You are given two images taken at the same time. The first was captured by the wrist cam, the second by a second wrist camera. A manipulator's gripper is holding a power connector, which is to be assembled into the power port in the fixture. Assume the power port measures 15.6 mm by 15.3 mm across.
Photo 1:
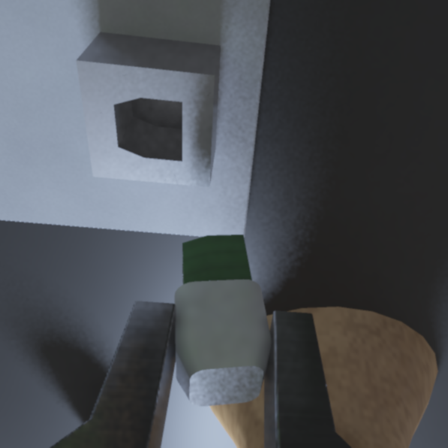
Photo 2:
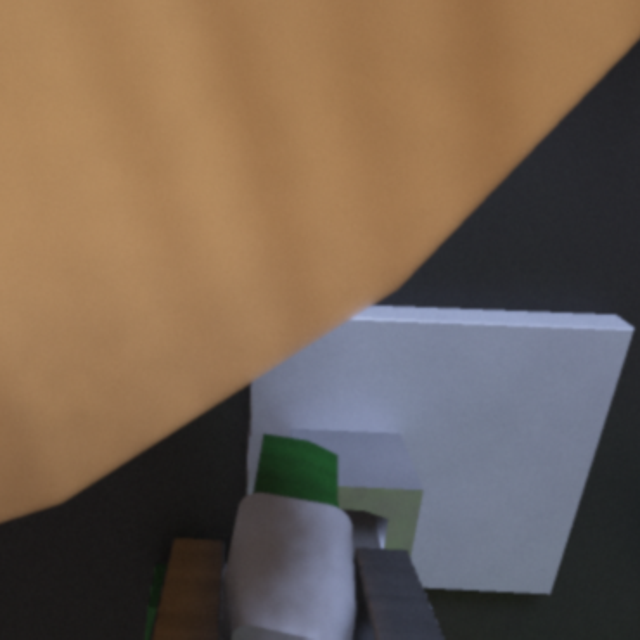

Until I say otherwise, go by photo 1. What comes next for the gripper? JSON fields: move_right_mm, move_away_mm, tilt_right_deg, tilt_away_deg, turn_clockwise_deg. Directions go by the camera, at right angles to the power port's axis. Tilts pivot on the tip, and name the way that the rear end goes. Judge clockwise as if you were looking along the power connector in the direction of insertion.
{"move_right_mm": -21.5, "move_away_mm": -25.6, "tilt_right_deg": -9, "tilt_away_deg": 1, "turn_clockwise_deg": 0}
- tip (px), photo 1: (212, 256)
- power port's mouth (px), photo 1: (149, 129)
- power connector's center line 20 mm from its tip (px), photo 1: (218, 319)
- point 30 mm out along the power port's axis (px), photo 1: (118, 208)
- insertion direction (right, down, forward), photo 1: [-0.01, -0.63, 0.77]
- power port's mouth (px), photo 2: (353, 534)
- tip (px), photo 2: (298, 468)
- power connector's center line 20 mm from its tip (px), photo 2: (290, 556)
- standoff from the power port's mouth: 10 mm
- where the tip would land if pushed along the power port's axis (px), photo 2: (293, 433)
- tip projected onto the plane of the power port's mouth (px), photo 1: (215, 230)
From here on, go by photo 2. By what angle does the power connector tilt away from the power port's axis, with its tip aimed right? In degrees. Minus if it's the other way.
9
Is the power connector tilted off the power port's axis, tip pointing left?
no
